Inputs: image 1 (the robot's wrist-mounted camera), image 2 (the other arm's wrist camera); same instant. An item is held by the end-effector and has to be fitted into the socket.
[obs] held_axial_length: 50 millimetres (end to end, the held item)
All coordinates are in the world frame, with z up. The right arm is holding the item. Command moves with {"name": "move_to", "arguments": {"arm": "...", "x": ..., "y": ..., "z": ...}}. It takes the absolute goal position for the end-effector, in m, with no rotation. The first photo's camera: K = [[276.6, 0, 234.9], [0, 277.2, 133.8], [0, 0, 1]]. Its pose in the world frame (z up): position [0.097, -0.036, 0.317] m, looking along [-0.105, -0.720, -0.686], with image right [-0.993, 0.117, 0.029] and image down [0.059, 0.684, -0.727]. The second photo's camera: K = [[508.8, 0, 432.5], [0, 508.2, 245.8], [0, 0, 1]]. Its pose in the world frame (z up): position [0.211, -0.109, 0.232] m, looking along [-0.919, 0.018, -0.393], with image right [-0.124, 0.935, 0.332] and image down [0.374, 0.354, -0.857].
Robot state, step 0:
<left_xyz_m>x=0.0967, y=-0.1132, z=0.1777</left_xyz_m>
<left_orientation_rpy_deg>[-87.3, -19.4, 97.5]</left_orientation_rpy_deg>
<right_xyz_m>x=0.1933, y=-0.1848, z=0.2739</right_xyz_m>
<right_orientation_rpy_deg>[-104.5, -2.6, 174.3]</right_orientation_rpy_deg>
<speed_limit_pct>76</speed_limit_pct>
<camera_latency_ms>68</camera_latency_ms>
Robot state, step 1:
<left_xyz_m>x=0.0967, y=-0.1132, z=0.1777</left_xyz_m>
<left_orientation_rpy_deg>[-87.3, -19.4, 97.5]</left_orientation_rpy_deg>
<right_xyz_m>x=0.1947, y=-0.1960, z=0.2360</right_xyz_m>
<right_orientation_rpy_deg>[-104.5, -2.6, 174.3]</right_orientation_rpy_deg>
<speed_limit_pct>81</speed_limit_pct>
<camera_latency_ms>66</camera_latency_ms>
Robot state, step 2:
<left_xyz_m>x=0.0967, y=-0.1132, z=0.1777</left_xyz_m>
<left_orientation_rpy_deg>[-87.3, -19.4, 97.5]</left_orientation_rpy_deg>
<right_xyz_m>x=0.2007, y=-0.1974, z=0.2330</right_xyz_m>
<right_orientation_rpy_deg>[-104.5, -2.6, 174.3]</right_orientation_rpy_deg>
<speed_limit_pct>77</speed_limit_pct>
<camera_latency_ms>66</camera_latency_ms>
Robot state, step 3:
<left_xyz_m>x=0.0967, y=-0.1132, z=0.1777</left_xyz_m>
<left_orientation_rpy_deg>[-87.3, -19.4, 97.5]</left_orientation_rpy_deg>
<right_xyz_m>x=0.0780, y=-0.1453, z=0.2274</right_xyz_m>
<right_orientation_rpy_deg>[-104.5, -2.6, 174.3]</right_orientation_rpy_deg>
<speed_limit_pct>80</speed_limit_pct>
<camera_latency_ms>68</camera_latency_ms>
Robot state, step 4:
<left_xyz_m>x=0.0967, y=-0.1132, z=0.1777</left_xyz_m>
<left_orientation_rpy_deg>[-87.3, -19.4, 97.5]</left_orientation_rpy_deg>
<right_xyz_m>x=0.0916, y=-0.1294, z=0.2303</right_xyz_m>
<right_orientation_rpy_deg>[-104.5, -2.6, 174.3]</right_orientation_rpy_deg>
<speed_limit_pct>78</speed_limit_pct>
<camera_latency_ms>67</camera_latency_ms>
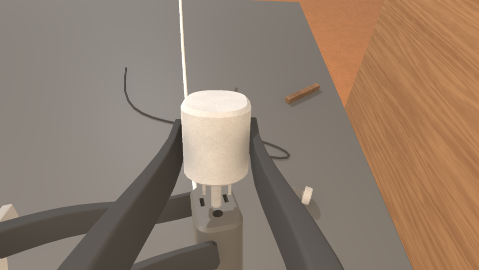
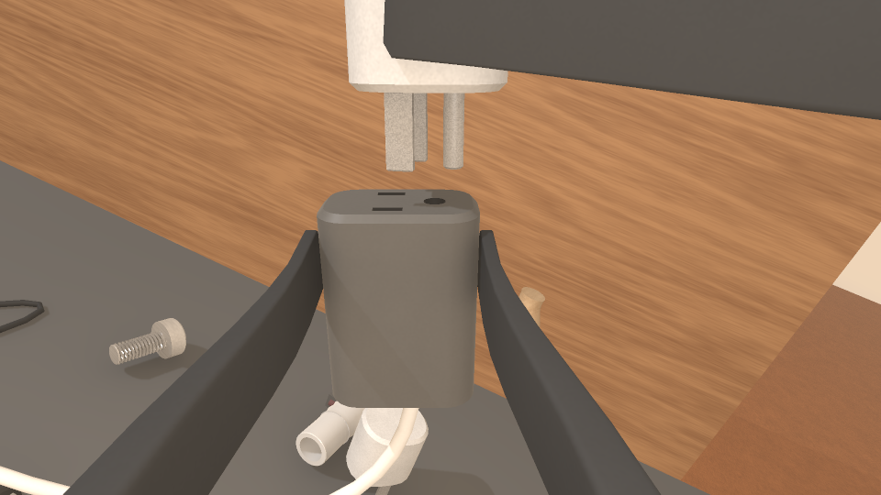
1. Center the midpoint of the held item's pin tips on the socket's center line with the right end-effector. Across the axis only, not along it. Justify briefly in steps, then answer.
Now at x=0.0916, y=-0.1294, z=0.2303
Move by x=0.0006, y=-0.0042, z=-0.0015
x: 0.0916 + 0.0006 = 0.0922
y: -0.1294 - 0.0042 = -0.1336
z: 0.2303 - 0.0015 = 0.2288
Answer: {"name": "move_to", "arguments": {"arm": "right", "x": 0.0922, "y": -0.1336, "z": 0.2288}}
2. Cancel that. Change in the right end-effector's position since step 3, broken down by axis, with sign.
x=0.0136, y=0.0159, z=0.0029
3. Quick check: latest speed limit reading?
78%
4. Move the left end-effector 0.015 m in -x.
{"name": "move_to", "arguments": {"arm": "left", "x": 0.0817, "y": -0.1132, "z": 0.1777}}
